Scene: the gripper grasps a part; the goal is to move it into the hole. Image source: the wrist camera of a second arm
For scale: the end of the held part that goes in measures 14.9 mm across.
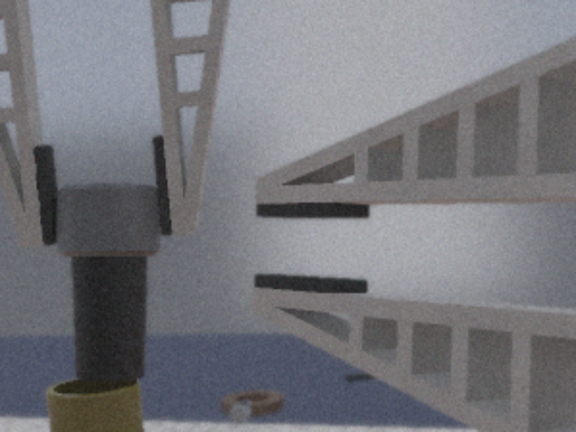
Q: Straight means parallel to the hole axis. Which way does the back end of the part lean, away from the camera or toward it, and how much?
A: Away from the camera, 6 degrees.
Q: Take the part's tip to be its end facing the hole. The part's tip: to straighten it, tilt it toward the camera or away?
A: Away, by 6°.
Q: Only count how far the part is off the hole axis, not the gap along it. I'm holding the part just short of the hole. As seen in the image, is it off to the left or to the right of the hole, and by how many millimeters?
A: To the right, 4 mm
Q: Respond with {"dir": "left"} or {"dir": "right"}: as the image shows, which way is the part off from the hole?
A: {"dir": "right"}
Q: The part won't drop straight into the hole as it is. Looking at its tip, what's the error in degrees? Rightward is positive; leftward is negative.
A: -5°
